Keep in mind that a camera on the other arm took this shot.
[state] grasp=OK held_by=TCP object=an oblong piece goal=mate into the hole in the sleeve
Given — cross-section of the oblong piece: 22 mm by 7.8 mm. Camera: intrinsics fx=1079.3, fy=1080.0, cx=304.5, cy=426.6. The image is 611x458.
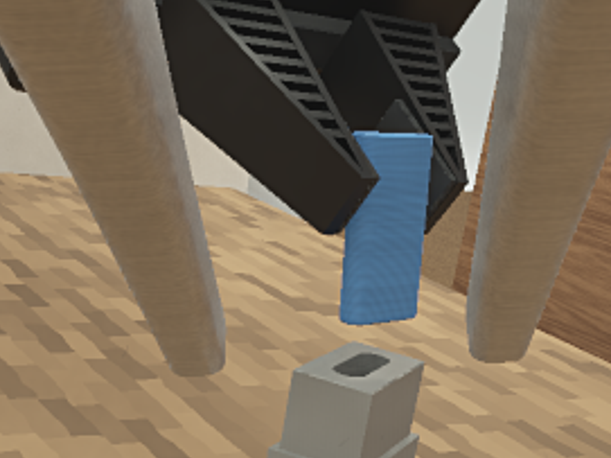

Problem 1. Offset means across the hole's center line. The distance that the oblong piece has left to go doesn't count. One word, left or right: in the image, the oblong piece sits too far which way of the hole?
right

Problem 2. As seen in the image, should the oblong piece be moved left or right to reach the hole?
Left

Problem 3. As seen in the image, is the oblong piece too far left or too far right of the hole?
Too far right

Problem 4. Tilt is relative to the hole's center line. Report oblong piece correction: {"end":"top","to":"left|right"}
{"end":"top","to":"right"}

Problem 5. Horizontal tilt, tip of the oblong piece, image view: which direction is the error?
Right

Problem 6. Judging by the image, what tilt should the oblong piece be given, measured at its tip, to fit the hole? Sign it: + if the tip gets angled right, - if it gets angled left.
-6°

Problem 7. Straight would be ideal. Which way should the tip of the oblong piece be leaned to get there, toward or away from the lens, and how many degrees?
Away from the lens, 3°

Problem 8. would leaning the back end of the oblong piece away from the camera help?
no

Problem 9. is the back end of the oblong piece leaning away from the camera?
yes
